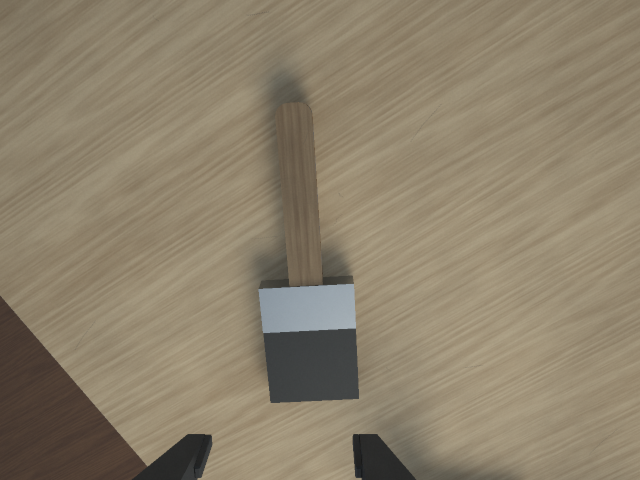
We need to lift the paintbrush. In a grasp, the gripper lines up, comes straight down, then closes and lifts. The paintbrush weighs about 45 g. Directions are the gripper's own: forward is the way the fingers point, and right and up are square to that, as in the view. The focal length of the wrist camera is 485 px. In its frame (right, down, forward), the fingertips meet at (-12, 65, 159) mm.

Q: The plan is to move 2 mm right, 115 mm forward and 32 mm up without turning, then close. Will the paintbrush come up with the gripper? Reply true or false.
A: true

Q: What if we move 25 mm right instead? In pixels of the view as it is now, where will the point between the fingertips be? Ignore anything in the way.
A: (359, 438)
